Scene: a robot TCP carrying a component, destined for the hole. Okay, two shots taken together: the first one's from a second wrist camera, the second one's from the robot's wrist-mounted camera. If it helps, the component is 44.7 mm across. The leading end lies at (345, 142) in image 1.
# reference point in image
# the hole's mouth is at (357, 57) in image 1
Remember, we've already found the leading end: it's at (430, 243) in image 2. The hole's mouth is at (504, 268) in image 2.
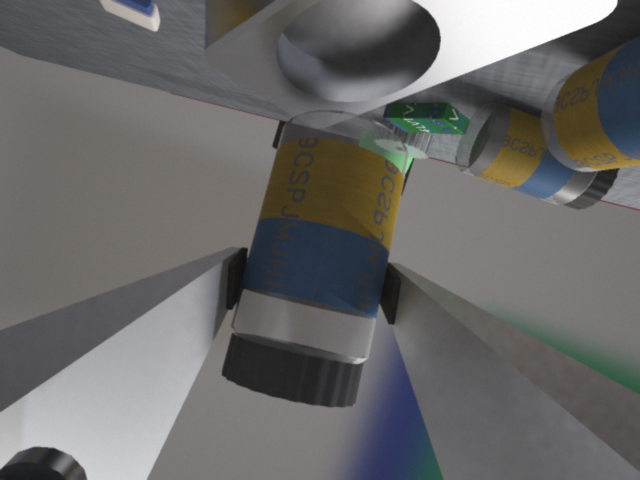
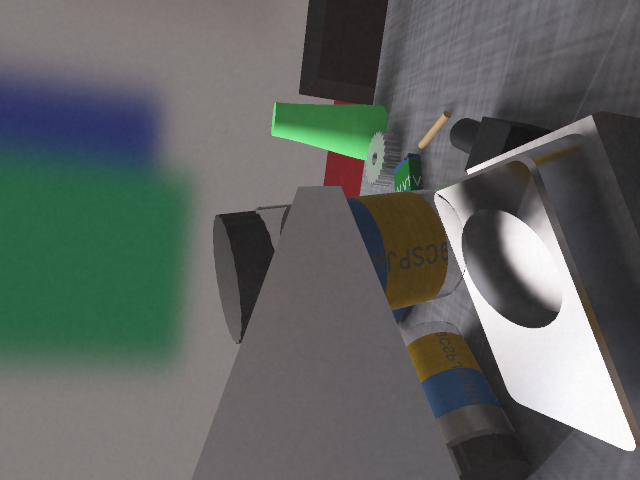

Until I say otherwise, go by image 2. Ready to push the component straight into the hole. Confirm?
Not yet. Tilt the component's back end 9.7° toward the bottom of the picture and 11.4° further from the camera, pivoting on its leading end. Move the component 20.6 mm toward the bottom of the picture and 15.0 mm nearer to the camera. Then slide it straight in.
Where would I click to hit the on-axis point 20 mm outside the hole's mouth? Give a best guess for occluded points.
(461, 289)
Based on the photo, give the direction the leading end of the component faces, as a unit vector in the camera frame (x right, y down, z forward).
[0.91, -0.13, 0.39]
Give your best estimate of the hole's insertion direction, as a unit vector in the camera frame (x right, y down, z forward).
[0.90, -0.35, 0.25]
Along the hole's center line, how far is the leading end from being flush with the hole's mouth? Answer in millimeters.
14.8 mm
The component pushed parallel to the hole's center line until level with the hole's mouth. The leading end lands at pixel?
(459, 231)
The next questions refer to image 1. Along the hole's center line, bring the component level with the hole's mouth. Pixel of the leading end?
(344, 104)
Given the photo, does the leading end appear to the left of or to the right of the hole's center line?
left
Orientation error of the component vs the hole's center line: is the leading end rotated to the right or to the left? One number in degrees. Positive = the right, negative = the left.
14.8
